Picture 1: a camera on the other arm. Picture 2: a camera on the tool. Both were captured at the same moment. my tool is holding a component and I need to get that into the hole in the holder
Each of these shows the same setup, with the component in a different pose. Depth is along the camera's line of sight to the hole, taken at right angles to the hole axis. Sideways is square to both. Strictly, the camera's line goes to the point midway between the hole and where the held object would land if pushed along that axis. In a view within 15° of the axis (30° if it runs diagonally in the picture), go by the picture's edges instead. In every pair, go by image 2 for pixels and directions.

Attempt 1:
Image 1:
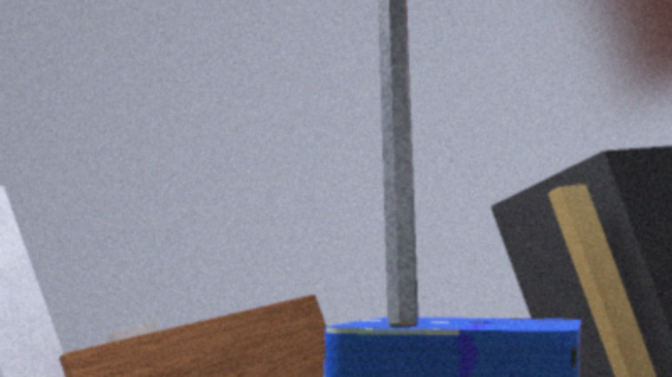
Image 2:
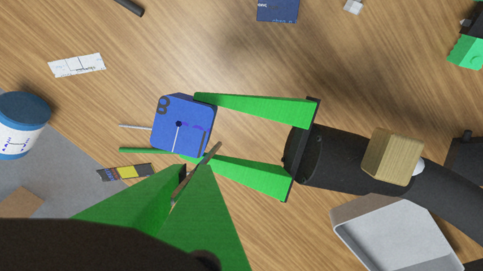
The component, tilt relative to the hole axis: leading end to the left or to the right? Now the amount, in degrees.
right, 10°
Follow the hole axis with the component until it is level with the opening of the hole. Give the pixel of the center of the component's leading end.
(219, 143)

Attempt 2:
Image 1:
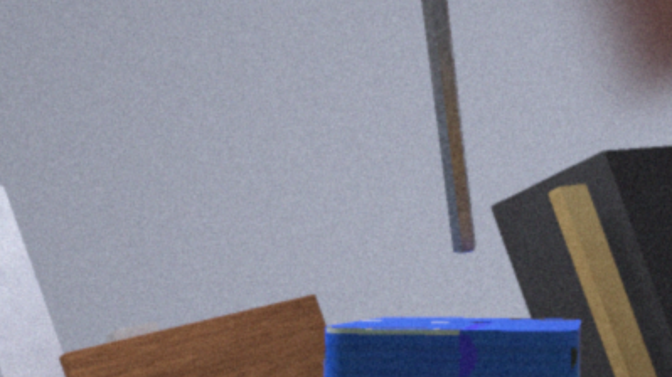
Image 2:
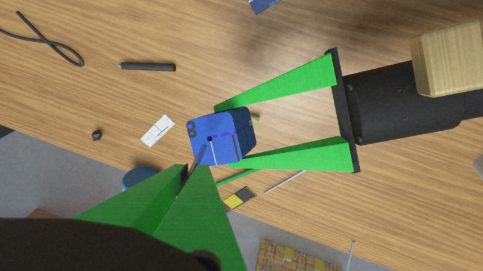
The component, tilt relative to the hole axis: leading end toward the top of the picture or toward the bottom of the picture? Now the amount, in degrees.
up, 9°
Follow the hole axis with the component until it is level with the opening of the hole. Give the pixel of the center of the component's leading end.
(211, 142)

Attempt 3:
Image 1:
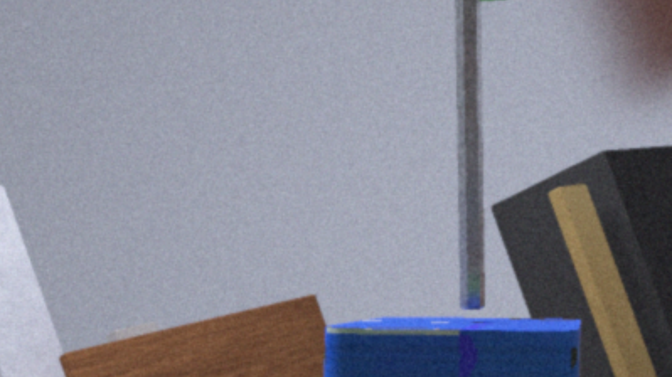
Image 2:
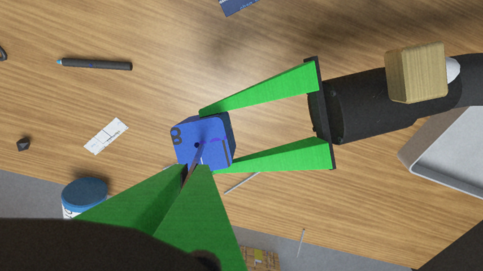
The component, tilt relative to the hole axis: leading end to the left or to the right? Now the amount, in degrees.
left, 6°
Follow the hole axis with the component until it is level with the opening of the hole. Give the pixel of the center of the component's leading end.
(202, 145)

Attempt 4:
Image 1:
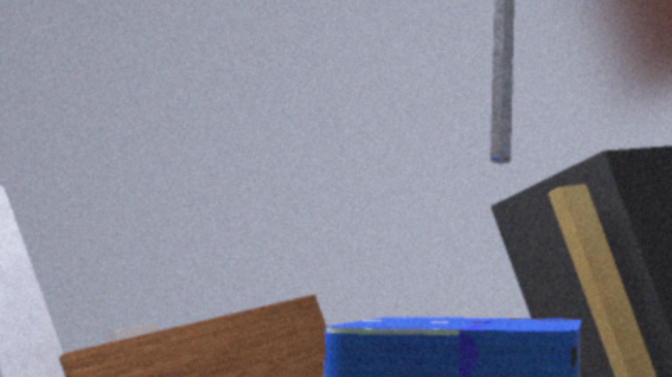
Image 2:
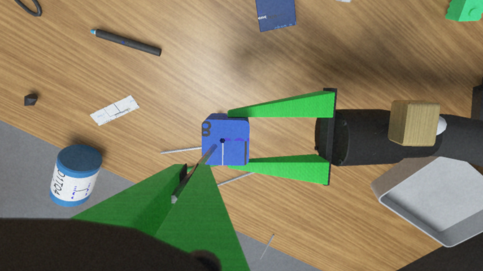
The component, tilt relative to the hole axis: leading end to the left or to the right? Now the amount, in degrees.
right, 5°
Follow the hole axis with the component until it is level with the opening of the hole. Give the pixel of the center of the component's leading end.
(218, 137)

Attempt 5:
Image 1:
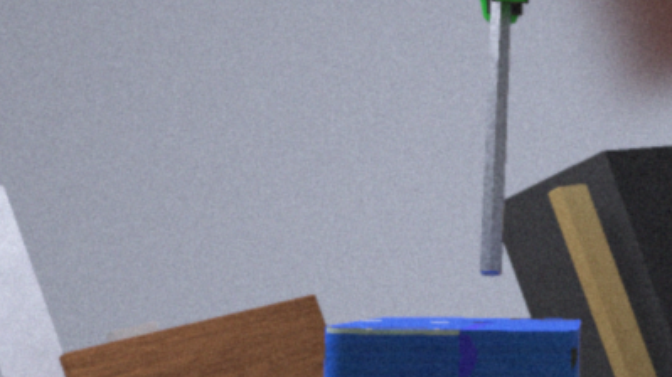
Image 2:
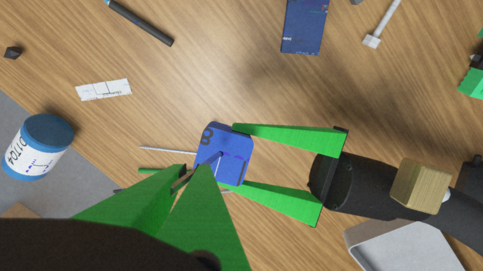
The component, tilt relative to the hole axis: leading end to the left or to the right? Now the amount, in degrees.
right, 11°
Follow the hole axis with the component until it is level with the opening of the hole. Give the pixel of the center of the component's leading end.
(219, 151)

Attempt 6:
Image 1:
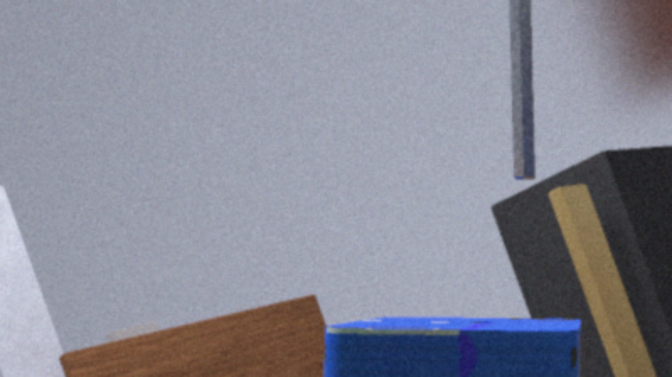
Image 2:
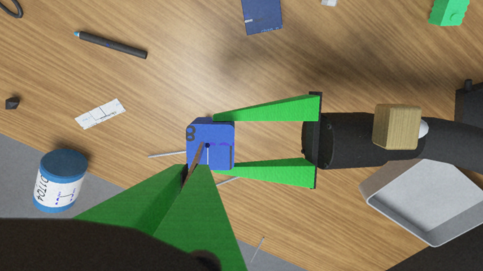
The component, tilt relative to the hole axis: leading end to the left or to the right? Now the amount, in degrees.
left, 1°
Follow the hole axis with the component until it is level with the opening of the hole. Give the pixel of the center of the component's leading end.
(206, 136)
